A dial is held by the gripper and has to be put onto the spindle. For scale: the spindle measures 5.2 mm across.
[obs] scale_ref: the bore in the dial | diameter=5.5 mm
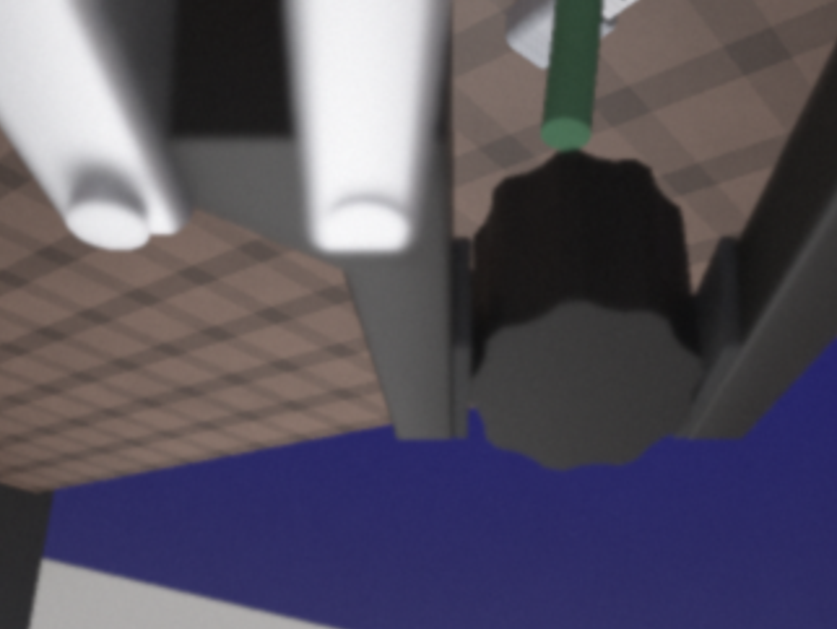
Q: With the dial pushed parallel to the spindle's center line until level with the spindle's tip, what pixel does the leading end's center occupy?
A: x=587, y=137

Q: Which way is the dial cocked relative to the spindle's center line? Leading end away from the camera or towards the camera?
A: away

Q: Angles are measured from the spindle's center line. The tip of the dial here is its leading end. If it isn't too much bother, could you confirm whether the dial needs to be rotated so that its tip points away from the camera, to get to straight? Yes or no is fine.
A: No

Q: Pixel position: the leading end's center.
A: x=577, y=242

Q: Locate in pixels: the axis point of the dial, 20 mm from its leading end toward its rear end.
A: x=582, y=387

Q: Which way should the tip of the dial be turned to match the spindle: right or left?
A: Right

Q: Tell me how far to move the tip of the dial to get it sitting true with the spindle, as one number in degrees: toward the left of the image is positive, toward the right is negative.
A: -5°

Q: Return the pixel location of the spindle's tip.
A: x=565, y=134

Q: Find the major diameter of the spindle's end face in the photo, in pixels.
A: 51 px

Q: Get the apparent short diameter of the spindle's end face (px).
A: 32 px

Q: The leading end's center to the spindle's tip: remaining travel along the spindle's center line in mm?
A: 12 mm

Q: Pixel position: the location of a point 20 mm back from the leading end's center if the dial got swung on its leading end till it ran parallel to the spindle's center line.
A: x=557, y=432
